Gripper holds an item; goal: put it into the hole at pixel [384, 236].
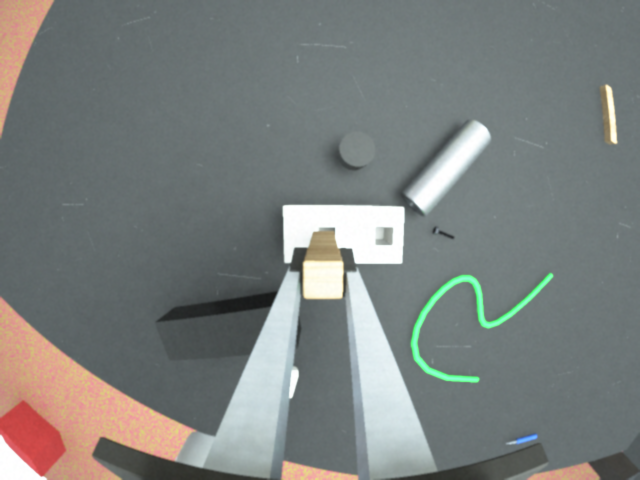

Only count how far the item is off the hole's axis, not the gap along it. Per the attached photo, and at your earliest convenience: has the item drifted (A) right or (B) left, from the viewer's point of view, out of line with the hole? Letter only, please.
B
